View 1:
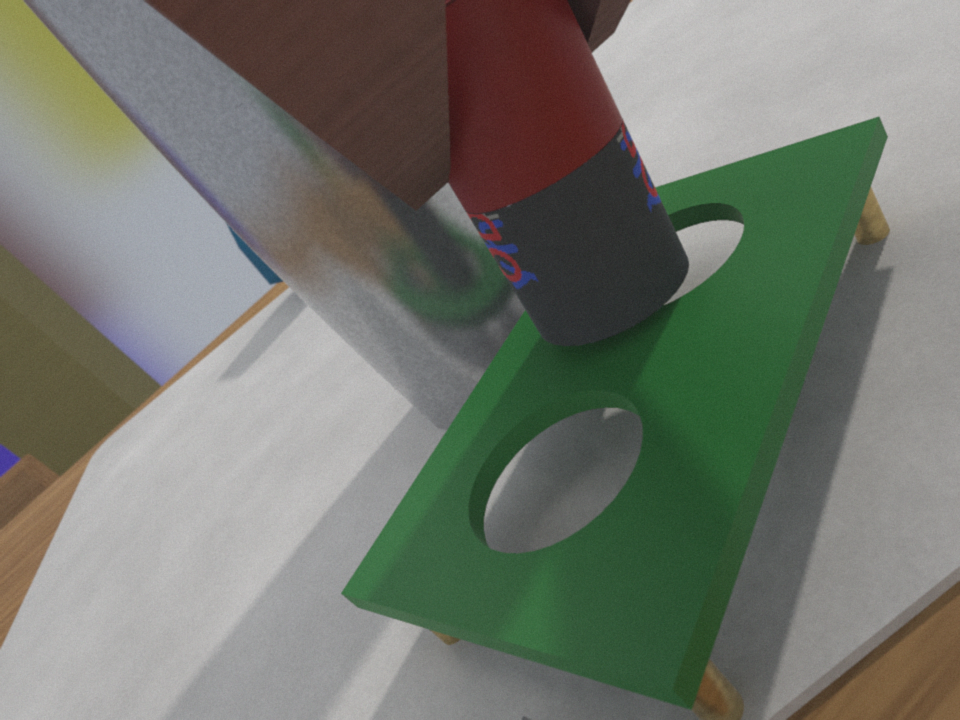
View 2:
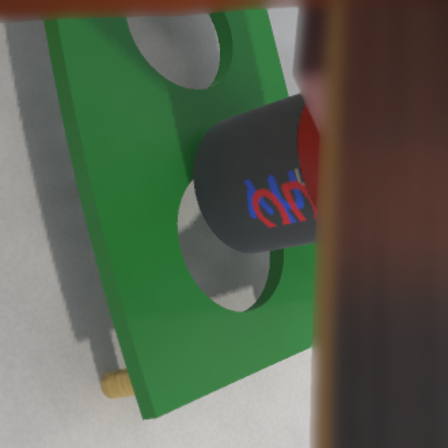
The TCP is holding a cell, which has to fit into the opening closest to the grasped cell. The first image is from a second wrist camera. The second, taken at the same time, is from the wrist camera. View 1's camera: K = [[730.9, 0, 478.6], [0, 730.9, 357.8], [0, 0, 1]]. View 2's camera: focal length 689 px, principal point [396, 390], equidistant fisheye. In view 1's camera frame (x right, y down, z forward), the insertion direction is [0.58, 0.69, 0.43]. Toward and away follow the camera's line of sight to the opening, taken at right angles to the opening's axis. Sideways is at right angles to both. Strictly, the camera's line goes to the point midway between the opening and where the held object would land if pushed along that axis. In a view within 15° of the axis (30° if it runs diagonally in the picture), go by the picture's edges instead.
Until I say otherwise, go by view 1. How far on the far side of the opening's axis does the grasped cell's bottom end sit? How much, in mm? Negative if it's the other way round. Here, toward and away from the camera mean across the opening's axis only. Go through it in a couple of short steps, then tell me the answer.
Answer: View 1: leading end at [611, 295], opening at [662, 257]
View 2: leading end at [245, 185], opening at [234, 238]
Let g be the gap along the axis, d the offset away from view 1's camera, and s the offset to the right in view 1
s ≈ -9.9 mm
In view 1 it looks -0.8 mm out along the axis: 0.89 g + 0.46 d + 0.02 s = -0.8
In view 2 it looks -8.9 mm across the axis (down is positive): 0.81 d + 0.59 s = -8.9
Solving: g = 1.3 mm, d = -3.8 mm
Answer: -3.8
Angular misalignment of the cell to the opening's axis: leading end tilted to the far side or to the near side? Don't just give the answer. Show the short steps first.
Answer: Leading end at [611, 295]
30 mm back along its center line: [522, 129]
If it were straight, that would be at [505, 142]
The difference has a component of 1.7 px to the far side
At about 1.72 px/mm, that's 1.7 / 1.72 = 1.0 mm
Its rear end leans asin(1.0 / 30) = 2° that way, so its leading end points to the near side
Answer: Near side
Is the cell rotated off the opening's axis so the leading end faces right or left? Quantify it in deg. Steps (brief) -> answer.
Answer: Leading end at [611, 295]
30 mm back along its center line: [522, 129]
If it were straight, that would be at [505, 142]
The difference has a component of 20.8 px right
At about 7.17 px/mm, that's 20.8 / 7.17 = 2.9 mm
Its rear end leans asin(2.9 / 30) = 6° that way, so its leading end points left
Answer: Left, 6°
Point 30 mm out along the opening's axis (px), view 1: [564, 102]
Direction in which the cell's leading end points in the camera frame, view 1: [0.50, 0.76, 0.42]
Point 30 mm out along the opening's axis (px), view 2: [369, 195]
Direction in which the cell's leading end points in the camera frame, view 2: [-0.83, -0.01, 0.55]
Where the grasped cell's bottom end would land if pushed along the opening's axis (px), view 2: [240, 187]
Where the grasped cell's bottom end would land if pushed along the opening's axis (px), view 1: [615, 301]
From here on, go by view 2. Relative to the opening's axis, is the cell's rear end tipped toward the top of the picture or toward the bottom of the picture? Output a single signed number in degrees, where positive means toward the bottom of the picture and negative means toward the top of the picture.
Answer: 5
